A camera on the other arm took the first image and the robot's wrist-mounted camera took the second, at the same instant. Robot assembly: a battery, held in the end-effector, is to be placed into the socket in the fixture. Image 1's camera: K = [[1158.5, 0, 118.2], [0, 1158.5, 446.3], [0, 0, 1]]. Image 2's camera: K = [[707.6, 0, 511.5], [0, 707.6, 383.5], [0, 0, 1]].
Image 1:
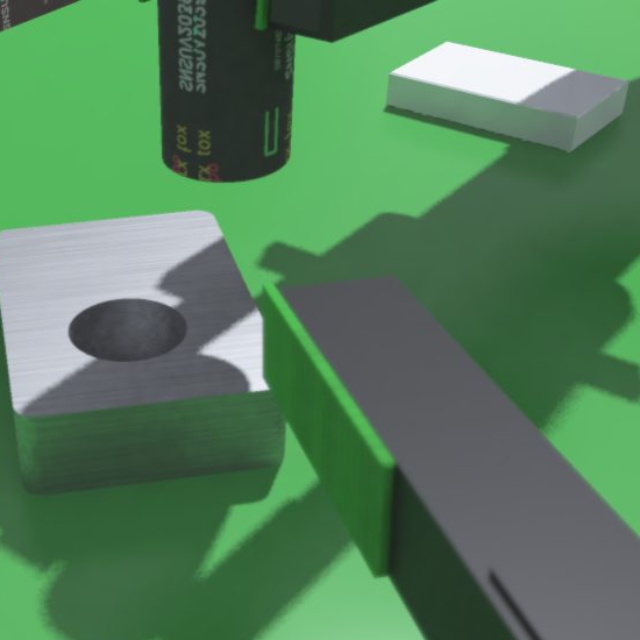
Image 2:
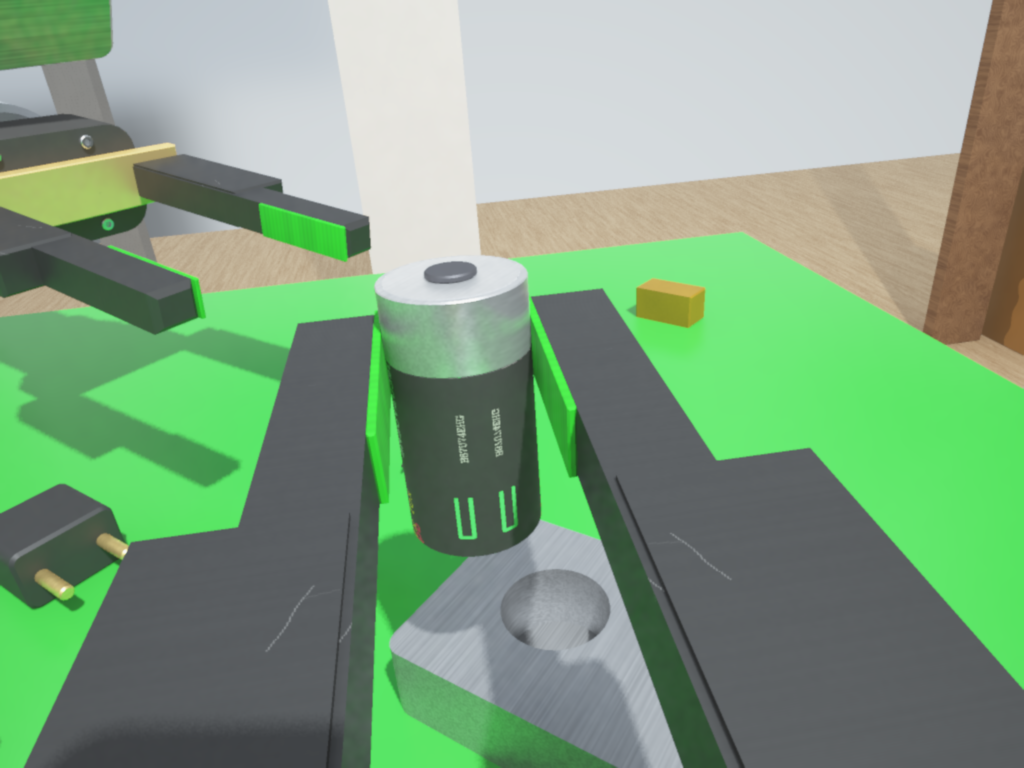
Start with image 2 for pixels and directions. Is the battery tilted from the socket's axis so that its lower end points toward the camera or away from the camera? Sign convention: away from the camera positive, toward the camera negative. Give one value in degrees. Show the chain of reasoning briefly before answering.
Lower end at (477, 515)
50 mm back along its center line: (450, 275)
If it were straight, that would be at (450, 277)
The difference has a component of 1.2 px away from the camera
At about 1.87 px/mm, that's 1.2 / 1.87 = 0.6 mm
Its tail end leans asin(0.6 / 50) = 1° that way, so its lower end points toward the camera
Answer: -1

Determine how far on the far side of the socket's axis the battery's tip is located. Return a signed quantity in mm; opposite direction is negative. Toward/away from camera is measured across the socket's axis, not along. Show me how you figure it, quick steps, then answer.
Image 2: lower end at (477, 515), socket at (555, 606)
Image 1: lower end at (225, 156), socket at (127, 328)
Let g be the gap along the axis, d the offset away from image 2's camera, and s the offset to the right in image 2
s ≈ -15.5 mm
In image 2 it looks 18.1 mm out along the axis: 0.71 g + 0.7 d + 0.04 s = 18.1
In image 1 it looks 34.0 mm out along the axis: 0.85 g - 0.36 d + 0.39 s = 34.0
Solving: g = 40.9 mm, d = -14.7 mm
Answer: -14.7

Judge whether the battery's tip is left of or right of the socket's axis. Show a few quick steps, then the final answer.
Lower end at (477, 515), socket at (555, 606)
Gap along the axis ≈ 40.9 mm
Pushed straight in, it lands at (493, 660)
Its miss has a component of 65.6 px left
Scale that way ≈ 4.23 px/mm
Offset = 65.6 / 4.23 = 15.5 mm
Answer: Left
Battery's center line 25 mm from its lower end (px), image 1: (226, 32)
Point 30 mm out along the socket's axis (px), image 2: (549, 508)
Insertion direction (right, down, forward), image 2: [0.07, 0.89, 0.45]
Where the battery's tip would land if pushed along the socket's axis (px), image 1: (222, 328)

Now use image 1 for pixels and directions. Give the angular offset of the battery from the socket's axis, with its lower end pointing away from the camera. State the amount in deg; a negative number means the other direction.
0
